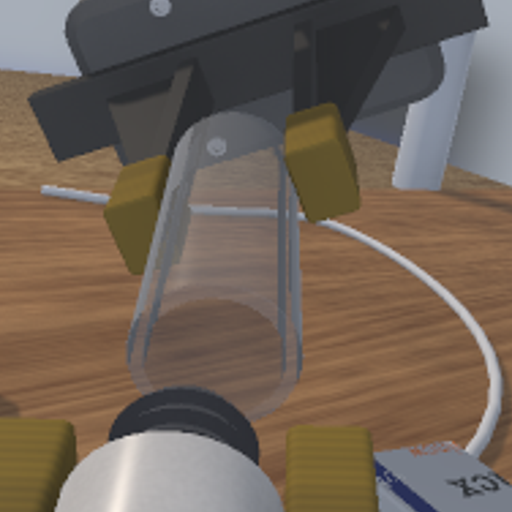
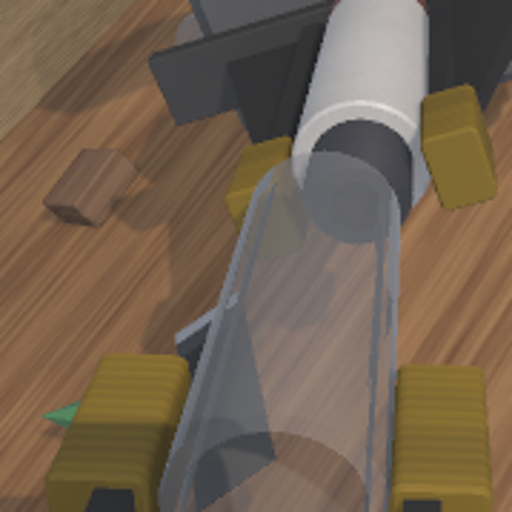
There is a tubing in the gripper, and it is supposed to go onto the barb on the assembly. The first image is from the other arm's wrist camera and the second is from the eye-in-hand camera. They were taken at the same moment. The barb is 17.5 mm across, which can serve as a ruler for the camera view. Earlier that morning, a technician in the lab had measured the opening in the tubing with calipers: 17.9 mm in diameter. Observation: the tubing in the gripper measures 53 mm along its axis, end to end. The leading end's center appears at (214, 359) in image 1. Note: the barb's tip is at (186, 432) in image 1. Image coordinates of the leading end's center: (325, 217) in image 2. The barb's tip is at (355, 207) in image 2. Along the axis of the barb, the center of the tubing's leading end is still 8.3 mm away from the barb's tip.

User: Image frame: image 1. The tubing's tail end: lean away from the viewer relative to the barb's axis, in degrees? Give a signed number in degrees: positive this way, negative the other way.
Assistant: -0.9
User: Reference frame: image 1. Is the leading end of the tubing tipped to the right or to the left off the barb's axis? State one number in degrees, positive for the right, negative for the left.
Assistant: 1.3
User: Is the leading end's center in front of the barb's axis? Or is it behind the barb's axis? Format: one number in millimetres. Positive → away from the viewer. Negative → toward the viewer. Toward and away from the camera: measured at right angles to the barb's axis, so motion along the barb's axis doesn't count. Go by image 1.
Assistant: -5
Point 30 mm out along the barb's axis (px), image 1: (210, 291)
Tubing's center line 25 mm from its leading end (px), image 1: (225, 252)
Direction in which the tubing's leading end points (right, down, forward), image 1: [0.00, 0.38, -0.93]
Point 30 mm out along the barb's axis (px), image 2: (338, 333)
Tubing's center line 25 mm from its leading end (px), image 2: (306, 324)
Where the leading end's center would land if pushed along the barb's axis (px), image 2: (330, 188)
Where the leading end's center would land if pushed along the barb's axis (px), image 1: (208, 403)
